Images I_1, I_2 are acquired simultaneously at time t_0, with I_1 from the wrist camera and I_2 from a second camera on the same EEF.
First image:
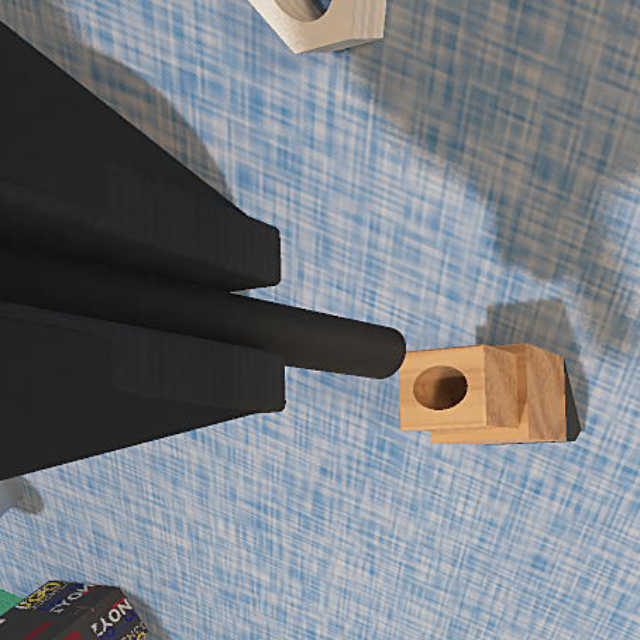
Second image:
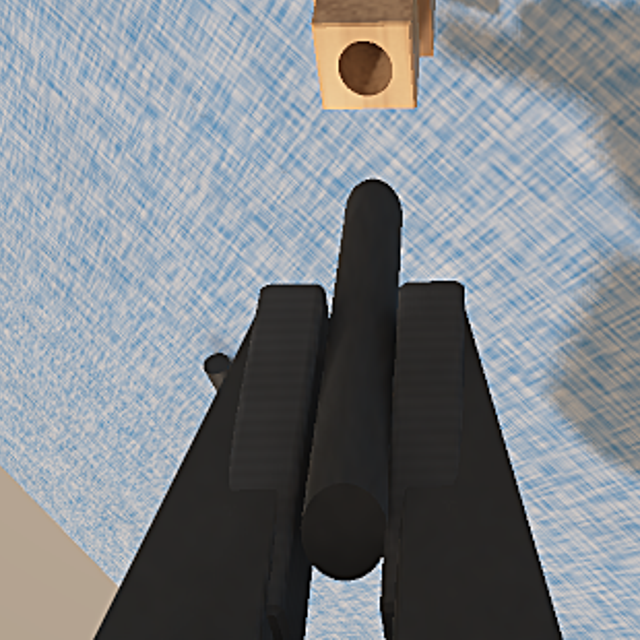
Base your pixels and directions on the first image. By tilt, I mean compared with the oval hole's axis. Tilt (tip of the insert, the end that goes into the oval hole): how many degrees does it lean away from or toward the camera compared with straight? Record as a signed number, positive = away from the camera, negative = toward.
-18°
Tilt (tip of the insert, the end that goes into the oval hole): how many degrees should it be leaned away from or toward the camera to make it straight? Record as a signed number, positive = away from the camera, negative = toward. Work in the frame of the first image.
18°
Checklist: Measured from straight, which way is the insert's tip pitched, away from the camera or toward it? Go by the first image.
The tip is pitched 18° toward the camera.
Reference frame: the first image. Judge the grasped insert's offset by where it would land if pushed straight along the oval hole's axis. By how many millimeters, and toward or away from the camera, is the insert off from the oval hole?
3.6 mm toward the camera.
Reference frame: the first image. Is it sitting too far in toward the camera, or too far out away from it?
Too far in toward the camera
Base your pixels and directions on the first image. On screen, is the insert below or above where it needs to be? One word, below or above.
above
